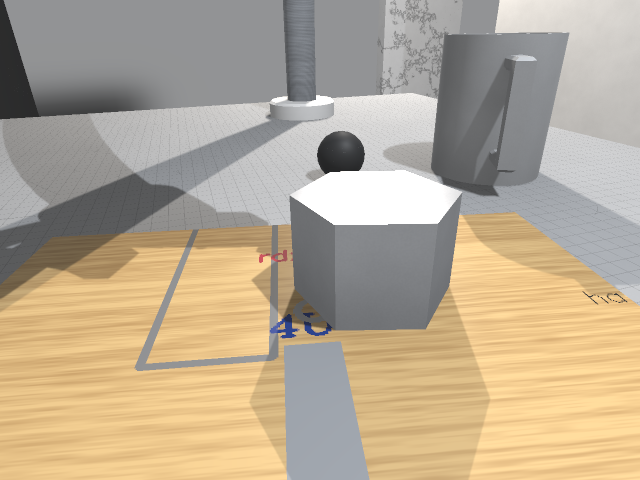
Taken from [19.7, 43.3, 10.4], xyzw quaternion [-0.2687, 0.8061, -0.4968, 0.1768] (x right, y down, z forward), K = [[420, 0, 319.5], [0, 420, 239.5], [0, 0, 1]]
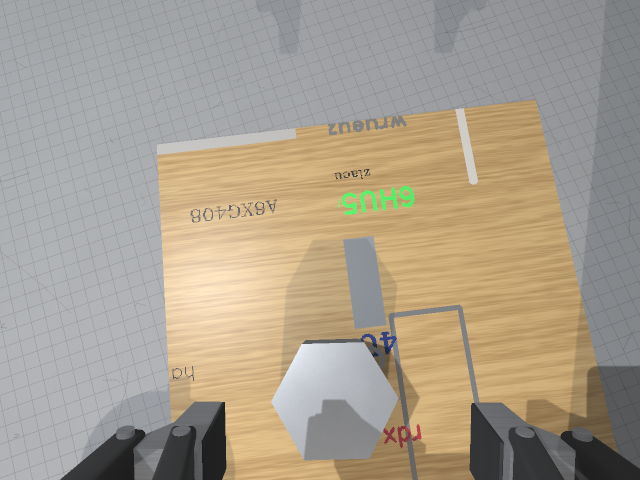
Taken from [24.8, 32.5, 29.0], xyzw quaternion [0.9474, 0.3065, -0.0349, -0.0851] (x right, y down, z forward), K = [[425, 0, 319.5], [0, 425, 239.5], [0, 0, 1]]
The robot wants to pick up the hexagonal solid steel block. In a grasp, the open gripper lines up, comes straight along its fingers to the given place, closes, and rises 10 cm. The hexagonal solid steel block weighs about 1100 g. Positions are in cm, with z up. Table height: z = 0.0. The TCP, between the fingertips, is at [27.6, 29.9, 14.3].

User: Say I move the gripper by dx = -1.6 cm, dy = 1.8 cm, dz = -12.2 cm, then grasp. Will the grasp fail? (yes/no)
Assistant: yes

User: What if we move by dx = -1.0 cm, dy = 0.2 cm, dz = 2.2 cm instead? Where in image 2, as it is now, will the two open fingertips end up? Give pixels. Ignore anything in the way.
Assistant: [184, 427] and [470, 428]

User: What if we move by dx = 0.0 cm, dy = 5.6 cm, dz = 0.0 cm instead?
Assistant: [325, 295] and [557, 295]

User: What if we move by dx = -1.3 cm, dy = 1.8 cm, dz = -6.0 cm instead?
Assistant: [256, 350] and [424, 351]
